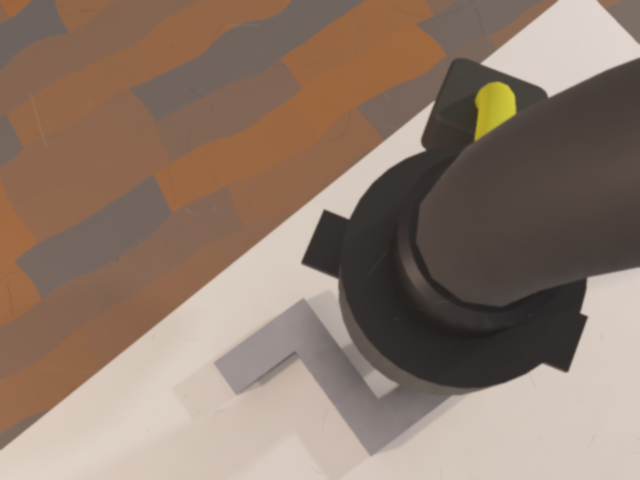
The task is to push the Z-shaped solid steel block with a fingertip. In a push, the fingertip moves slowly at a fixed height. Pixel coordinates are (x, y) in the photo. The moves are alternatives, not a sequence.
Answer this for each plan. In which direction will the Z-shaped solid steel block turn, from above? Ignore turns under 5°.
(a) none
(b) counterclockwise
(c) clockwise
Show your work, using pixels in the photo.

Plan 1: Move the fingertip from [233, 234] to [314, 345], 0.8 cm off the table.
Center of mass: [336, 376]
The line of the push goes through the center of mass.
That leaves almost no lever to turn it.
Answer: a

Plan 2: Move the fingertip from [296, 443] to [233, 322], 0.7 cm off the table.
Center of mass: [336, 376]
Looking along the push, its line passes 3.4 cm left of the center of mass.
Pushing on the left turns it clockwise.
Answer: c

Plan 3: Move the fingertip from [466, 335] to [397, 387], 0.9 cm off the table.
Center of mass: [336, 376]
Looking along the push, its line passes 2.3 cm left of the center of mass.
Pushing on the left turns it clockwise.
Answer: c

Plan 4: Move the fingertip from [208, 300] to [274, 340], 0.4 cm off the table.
Center of mass: [336, 376]
The line of the push goes through the center of mass.
That leaves almost no lever to turn it.
Answer: a

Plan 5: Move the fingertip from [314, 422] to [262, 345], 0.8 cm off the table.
Center of mass: [336, 376]
Looking along the push, its line passes 2.3 cm left of the center of mass.
Pushing on the left turns it clockwise.
Answer: c

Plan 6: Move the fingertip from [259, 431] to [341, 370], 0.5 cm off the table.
Center of mass: [336, 376]
Looking along the push, its line passes 0.1 cm left of the center of mass.
That leaves almost no lever to turn it.
Answer: a

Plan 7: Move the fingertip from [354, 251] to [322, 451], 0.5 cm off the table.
Center of mass: [336, 376]
Looking along the push, its line passes 0.1 cm right of the center of mass.
The fingertip meets that side 45° from head-on, so it slides along it, and the force ends up right of the center of mass.
That turns it counterclockwise.
Answer: b

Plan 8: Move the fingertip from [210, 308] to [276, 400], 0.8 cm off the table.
Center of mass: [336, 376]
Looking along the push, its line passes 3.2 cm right of the center of mass.
Pushing on the right turns it counterclockwise.
Answer: b
